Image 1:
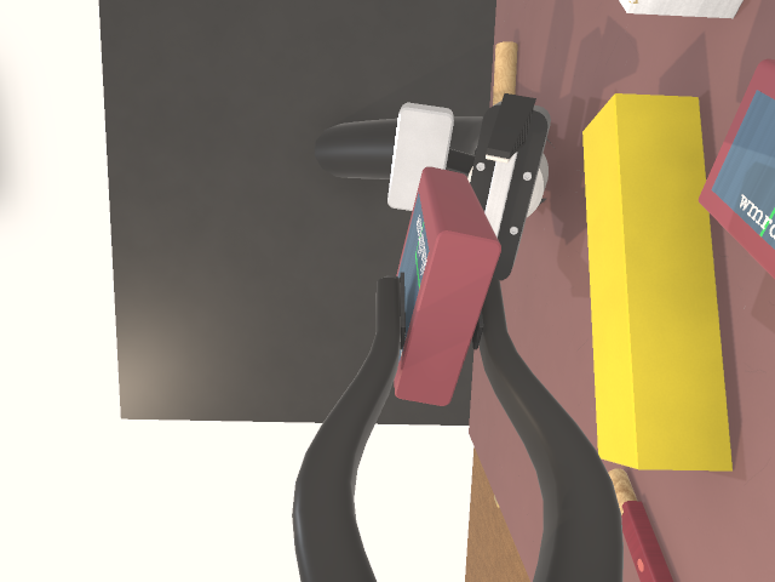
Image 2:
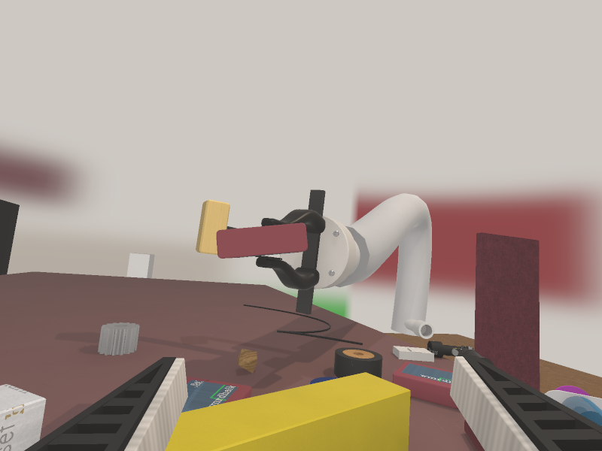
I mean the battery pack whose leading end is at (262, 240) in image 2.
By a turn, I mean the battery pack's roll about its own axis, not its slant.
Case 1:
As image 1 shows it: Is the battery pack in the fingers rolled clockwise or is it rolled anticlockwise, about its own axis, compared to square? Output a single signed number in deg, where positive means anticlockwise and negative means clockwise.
-12
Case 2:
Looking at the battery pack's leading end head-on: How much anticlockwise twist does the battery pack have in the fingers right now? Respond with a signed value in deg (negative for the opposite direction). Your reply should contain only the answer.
+12
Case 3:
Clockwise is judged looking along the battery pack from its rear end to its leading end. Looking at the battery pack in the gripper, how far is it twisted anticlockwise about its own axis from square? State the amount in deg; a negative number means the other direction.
-12
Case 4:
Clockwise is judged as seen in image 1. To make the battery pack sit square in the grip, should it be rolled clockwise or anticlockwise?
Anticlockwise
